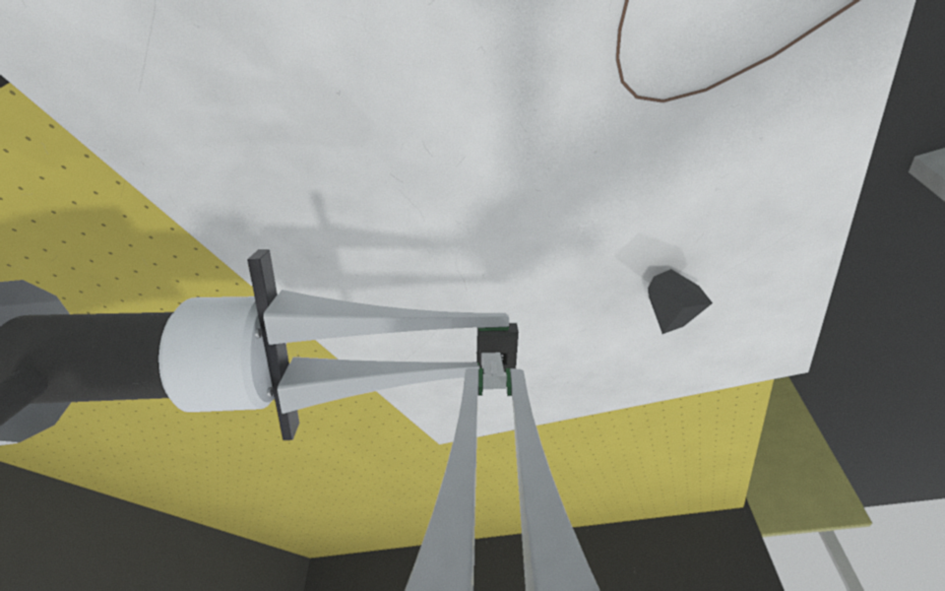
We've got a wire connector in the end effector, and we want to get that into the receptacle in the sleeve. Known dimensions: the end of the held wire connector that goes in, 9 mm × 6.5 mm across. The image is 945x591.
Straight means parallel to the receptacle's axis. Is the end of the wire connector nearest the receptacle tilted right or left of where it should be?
left
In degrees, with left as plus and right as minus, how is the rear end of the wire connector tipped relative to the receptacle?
-3°
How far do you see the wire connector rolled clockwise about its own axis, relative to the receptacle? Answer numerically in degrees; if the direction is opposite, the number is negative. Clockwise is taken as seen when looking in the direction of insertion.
-2
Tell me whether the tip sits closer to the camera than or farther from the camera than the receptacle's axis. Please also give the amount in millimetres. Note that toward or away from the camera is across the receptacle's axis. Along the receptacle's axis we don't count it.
3.4 mm closer
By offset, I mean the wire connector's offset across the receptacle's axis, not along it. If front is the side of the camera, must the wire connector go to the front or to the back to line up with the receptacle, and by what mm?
To the back, 3.4 mm.
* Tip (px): (490, 358)
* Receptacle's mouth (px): (498, 358)
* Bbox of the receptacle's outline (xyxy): [488, 352, 508, 365]
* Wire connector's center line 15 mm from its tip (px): (493, 375)
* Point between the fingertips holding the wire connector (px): (494, 371)
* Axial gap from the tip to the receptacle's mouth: 4.1 mm
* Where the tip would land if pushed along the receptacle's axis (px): (490, 353)
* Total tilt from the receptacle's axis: 3°
